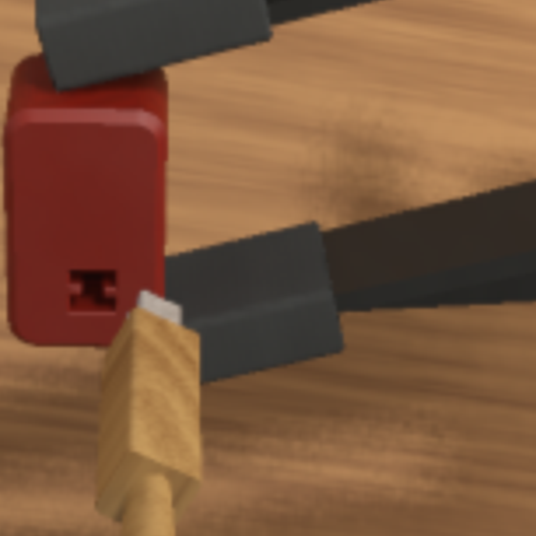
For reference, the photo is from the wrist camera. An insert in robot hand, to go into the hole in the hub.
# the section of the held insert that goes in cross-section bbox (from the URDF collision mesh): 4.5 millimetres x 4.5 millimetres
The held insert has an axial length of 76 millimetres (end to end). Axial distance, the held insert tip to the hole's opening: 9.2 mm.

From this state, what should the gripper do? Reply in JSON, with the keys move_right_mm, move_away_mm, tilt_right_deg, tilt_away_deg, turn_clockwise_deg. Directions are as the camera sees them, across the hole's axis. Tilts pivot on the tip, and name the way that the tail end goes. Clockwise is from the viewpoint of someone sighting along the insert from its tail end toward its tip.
{"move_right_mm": -6.7, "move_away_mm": 2.7, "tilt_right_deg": 0, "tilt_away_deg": -1, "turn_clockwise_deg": -27}
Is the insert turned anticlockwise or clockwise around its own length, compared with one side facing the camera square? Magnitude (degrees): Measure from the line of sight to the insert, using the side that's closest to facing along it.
Clockwise, 27°
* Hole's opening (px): (92, 291)
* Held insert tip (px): (151, 313)
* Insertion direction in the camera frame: [0.01, -0.59, 0.81]
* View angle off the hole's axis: 29°
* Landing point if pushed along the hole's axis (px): (152, 273)
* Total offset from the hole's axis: 7 mm
